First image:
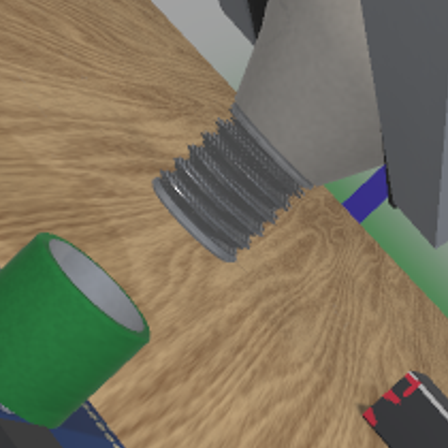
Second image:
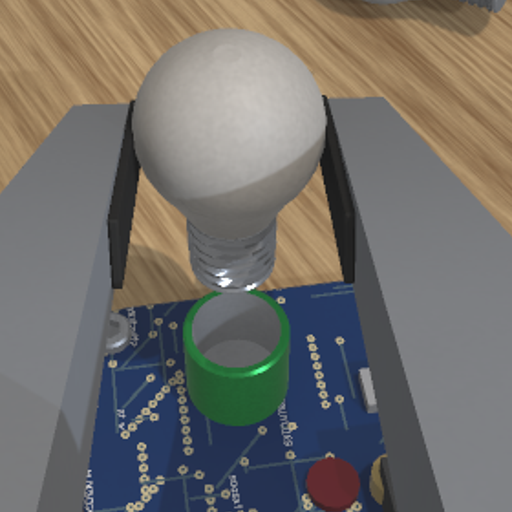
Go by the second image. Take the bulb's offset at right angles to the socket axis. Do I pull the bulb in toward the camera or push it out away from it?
Pull it in toward the camera, 3.7 mm.
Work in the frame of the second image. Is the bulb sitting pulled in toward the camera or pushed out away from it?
Pushed out away from the camera, 3.7 mm.
